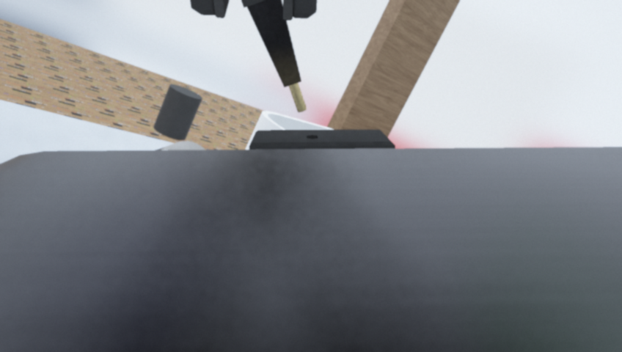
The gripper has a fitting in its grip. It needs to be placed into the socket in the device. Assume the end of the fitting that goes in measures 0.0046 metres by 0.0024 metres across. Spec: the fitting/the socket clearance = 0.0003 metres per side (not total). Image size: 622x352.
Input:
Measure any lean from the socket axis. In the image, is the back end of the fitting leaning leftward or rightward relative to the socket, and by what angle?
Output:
Leftward, 18°
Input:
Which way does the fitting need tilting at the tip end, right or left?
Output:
Left
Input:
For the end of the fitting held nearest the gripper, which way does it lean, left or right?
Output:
left
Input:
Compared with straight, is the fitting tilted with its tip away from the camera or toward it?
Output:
It's tilted with its tip away from the camera.
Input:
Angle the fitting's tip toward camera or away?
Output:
toward
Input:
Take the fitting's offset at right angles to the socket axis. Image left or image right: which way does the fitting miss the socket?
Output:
Image left
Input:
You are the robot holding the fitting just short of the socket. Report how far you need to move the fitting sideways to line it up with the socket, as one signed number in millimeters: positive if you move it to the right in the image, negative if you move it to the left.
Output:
+2.7 mm
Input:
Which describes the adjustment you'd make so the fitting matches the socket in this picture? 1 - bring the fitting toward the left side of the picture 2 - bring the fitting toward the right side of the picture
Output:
2
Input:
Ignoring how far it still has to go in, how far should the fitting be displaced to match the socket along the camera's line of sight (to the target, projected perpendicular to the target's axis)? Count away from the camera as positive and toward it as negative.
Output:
+3.8 mm
